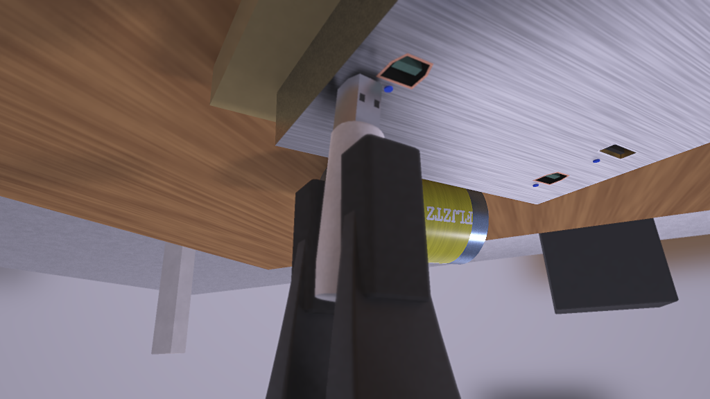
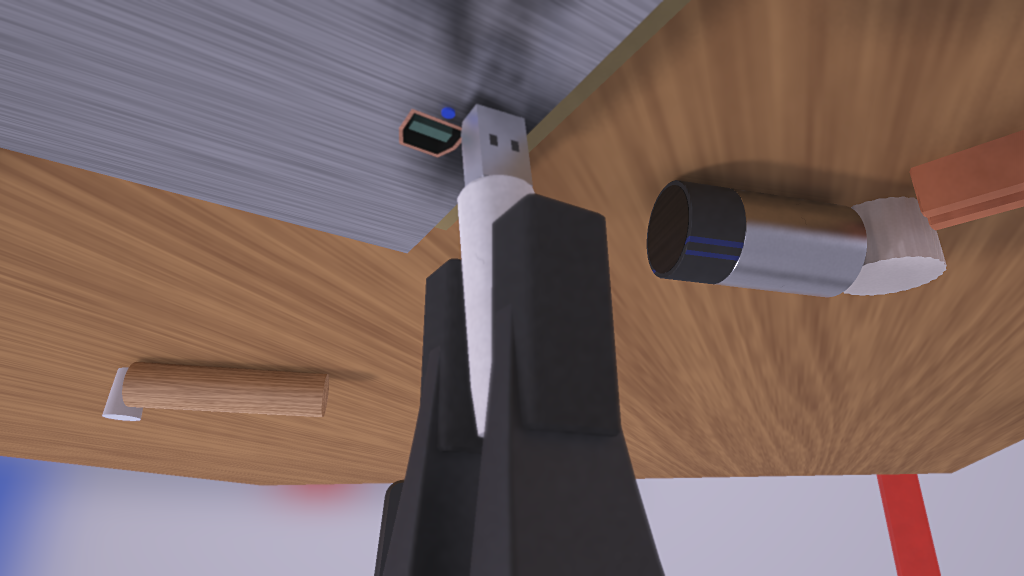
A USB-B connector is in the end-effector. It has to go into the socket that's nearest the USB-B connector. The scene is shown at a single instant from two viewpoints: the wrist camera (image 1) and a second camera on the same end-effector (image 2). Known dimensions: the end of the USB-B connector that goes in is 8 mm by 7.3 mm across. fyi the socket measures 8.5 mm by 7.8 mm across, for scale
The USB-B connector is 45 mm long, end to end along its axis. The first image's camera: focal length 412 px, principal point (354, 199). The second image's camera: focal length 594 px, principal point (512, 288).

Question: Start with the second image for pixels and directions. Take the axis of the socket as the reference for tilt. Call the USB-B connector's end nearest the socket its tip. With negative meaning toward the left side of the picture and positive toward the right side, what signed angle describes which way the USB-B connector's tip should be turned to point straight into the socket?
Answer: +7°
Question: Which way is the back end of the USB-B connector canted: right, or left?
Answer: It's canted right.
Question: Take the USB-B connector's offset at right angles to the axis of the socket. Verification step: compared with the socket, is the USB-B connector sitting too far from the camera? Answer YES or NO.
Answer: NO
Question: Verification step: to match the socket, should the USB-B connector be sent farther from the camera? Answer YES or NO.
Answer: YES
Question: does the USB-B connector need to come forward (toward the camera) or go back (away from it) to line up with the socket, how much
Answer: back, 5.1 mm
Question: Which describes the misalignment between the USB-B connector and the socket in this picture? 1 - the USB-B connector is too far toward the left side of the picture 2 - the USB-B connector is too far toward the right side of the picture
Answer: 2
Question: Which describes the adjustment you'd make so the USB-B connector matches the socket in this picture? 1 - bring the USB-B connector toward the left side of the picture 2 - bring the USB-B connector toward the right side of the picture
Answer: 1
